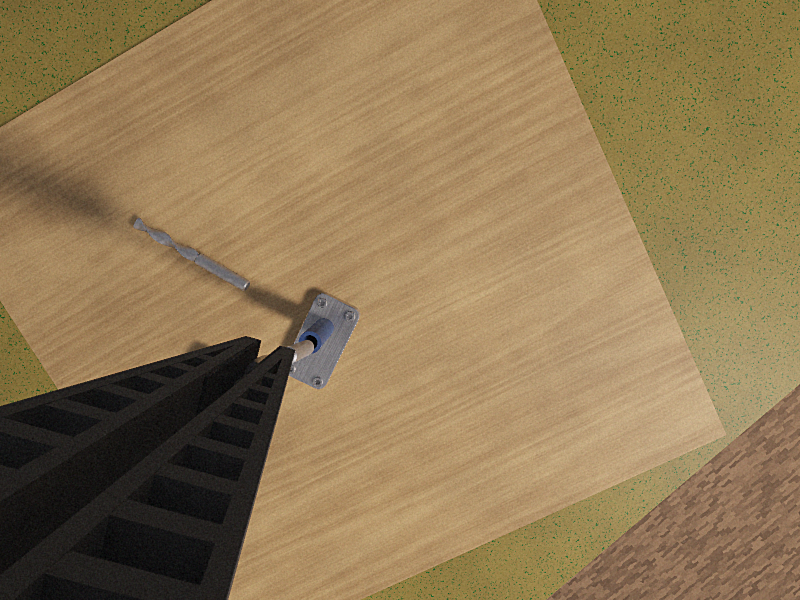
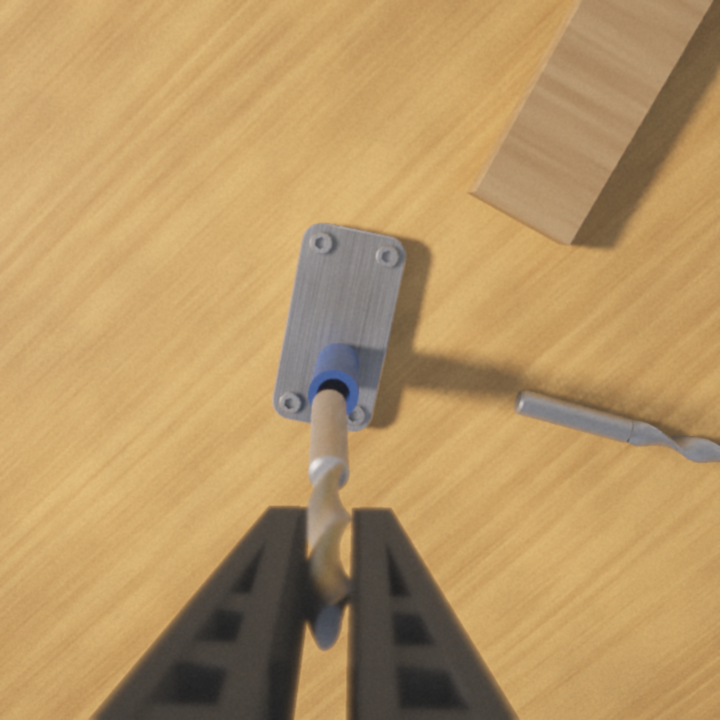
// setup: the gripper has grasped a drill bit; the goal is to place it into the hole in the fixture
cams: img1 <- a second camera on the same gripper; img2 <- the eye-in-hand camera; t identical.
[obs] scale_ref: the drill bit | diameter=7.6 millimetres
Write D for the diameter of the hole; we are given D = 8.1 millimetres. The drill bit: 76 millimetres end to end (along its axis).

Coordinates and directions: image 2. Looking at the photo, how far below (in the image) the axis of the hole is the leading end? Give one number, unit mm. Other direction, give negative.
0.0
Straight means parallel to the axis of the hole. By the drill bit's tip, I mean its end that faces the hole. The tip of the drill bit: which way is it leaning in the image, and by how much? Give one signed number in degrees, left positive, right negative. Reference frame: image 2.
2°
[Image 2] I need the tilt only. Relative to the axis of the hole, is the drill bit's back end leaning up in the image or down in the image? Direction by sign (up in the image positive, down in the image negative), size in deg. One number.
-8
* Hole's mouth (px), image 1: [310, 342]
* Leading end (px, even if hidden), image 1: [307, 347]
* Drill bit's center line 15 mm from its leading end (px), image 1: [299, 350]
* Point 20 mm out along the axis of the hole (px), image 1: [300, 352]
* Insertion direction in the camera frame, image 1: [0.02, -0.14, 0.99]
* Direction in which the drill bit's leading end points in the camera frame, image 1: [0.02, 0.01, 1.00]
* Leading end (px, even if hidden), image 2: [329, 404]
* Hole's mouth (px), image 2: [333, 394]
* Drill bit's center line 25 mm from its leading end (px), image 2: [328, 453]
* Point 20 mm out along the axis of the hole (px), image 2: [329, 417]
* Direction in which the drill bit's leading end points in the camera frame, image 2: [-0.03, -0.33, 0.94]
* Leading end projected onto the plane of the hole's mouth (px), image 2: [330, 394]
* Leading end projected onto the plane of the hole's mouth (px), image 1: [311, 342]
